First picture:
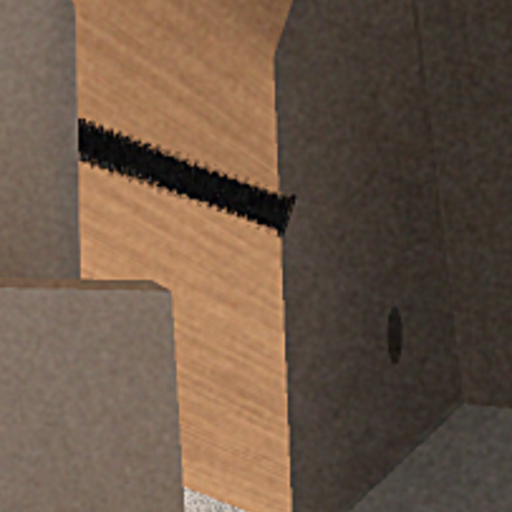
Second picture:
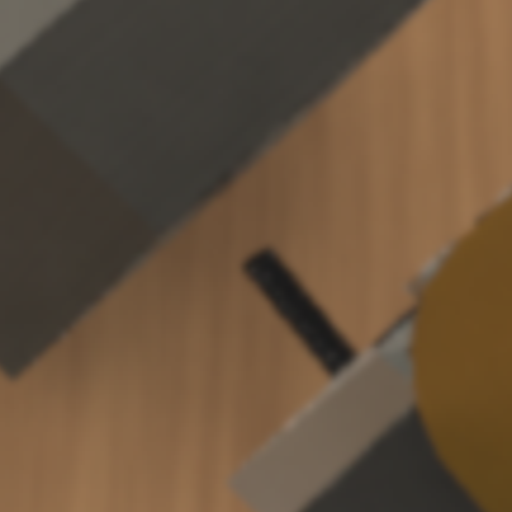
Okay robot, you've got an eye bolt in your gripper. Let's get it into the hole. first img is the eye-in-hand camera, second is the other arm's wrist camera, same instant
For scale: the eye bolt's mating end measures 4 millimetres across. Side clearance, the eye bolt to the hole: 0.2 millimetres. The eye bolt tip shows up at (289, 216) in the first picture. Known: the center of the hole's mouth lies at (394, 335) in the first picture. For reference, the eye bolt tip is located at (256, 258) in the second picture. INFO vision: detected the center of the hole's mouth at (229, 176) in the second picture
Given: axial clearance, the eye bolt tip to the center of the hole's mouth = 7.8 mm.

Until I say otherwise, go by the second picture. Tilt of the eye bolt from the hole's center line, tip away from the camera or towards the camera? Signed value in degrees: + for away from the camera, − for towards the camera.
-17
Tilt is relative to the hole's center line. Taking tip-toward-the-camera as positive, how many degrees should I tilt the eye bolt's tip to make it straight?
-17 degrees
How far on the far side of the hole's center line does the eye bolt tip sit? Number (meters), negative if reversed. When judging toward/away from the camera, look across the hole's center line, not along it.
+0.0084
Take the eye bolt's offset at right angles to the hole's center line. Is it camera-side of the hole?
No.
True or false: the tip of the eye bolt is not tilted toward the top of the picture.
False
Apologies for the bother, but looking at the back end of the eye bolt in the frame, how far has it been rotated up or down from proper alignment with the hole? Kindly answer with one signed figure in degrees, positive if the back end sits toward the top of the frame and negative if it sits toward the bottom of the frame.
-7°
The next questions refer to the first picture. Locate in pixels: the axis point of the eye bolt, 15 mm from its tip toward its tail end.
(118, 153)
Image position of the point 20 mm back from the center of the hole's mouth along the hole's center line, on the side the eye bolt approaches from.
(138, 313)
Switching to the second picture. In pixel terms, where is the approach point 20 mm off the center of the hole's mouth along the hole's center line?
(383, 321)
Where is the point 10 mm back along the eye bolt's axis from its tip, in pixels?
(316, 331)
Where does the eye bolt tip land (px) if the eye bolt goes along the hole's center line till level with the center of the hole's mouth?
(200, 204)
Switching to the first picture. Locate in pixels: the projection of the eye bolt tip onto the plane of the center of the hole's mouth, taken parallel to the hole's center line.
(384, 224)
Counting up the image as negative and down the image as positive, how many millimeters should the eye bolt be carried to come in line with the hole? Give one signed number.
+8.6 mm
